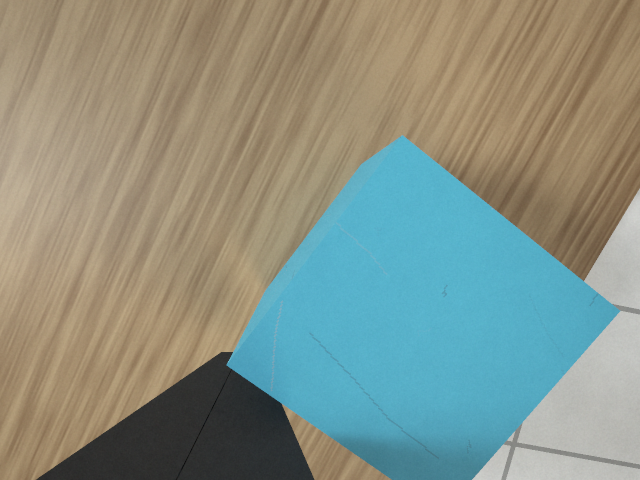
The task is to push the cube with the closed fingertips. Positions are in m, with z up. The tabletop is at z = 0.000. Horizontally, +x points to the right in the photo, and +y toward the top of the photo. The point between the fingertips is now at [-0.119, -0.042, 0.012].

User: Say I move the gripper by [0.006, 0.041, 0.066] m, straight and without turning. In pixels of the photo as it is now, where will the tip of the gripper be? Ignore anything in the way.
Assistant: [95, 248]

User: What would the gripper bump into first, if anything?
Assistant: The cube

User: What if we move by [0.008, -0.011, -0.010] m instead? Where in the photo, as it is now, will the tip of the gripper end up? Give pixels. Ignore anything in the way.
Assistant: [278, 386]
